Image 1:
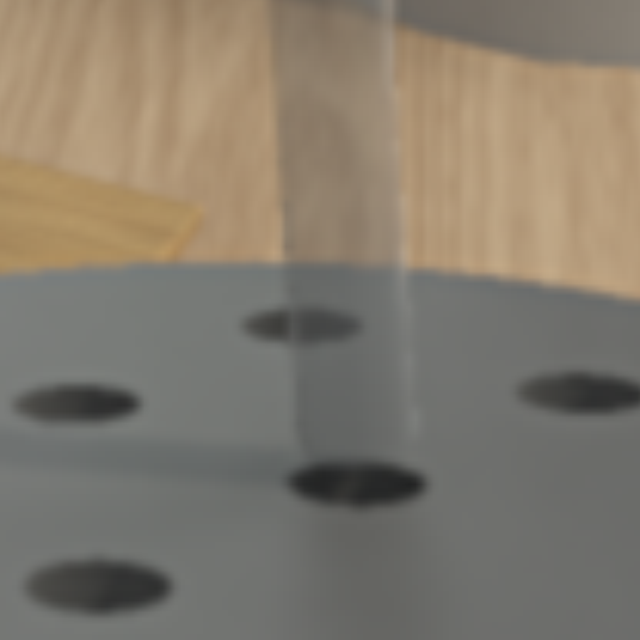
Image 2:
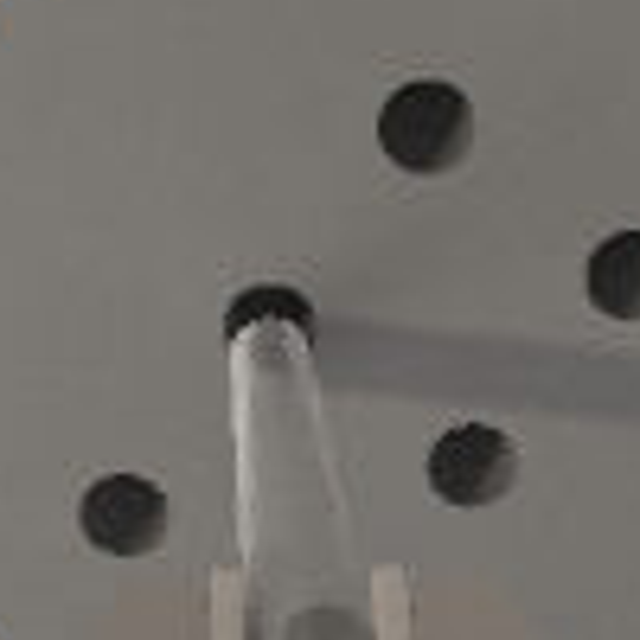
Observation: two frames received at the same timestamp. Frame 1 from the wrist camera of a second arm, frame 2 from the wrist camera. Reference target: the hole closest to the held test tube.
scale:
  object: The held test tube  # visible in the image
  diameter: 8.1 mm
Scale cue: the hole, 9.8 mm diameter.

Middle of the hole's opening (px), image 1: (356, 483)
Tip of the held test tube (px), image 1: (356, 445)
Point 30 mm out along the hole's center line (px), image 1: (355, 71)
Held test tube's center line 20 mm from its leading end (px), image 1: (340, 184)
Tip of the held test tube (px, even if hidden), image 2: (270, 353)
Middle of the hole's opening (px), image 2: (270, 328)
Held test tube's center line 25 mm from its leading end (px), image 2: (280, 432)
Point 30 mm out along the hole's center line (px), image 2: (265, 452)
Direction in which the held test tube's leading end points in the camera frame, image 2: [-0.06, -0.23, 0.97]
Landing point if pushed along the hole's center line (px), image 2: (270, 345)
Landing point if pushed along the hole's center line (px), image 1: (356, 473)
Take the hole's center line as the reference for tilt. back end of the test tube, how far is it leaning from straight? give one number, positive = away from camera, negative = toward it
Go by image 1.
-6°
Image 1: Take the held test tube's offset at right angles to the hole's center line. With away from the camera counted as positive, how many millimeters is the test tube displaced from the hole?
2 mm
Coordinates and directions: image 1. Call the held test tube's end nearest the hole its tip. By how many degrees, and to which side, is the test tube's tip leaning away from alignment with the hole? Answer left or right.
3 degrees, right
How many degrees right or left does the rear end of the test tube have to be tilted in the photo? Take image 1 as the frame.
3° right.
